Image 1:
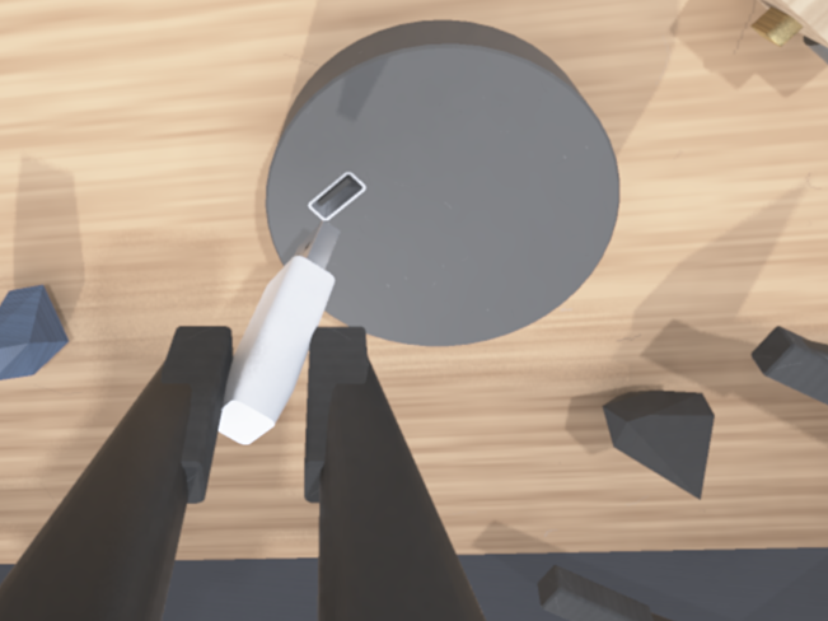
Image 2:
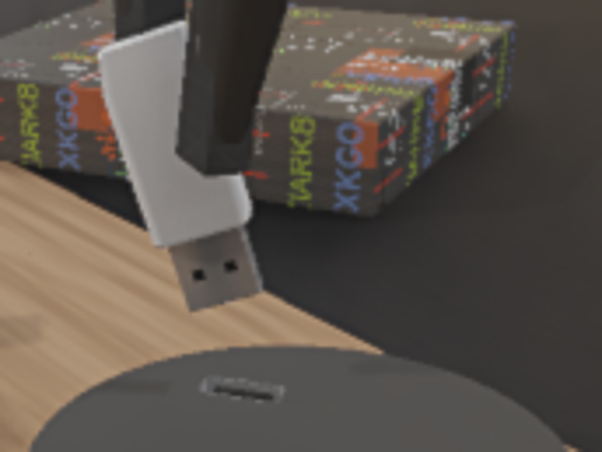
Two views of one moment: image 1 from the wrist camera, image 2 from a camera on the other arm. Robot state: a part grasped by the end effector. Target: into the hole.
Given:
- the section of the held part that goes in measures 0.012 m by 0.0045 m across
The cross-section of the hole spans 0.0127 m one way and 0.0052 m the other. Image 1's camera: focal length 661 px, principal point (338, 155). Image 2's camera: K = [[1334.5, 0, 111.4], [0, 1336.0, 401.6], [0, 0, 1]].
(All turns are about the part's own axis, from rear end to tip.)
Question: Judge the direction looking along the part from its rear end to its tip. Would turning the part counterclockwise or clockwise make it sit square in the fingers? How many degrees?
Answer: counterclockwise, 28.8°
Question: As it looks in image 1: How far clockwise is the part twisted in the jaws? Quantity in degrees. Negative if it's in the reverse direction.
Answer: 28.8
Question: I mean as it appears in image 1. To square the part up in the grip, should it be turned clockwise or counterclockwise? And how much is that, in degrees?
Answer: counterclockwise, 28.8°
